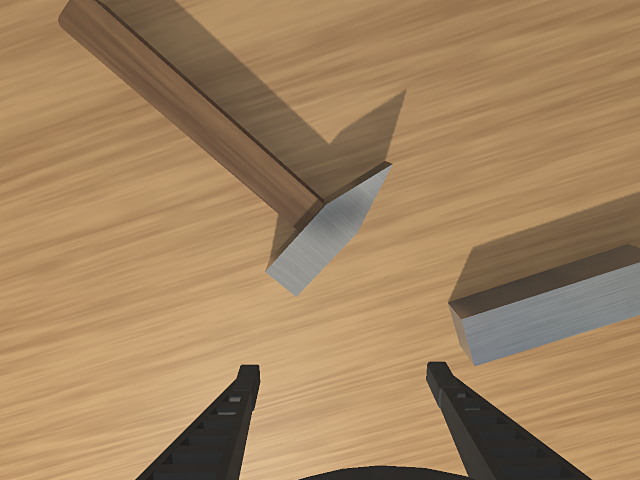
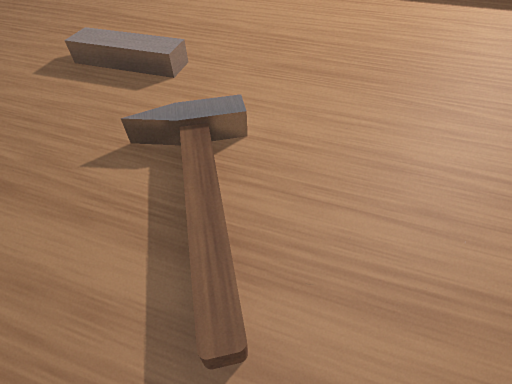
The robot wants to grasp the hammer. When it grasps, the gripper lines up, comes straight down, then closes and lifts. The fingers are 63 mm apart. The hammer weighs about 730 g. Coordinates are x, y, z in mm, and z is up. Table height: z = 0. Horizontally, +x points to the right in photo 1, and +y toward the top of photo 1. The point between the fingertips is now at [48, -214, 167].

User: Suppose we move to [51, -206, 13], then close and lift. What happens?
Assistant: A finger hits the hammer on the way in.
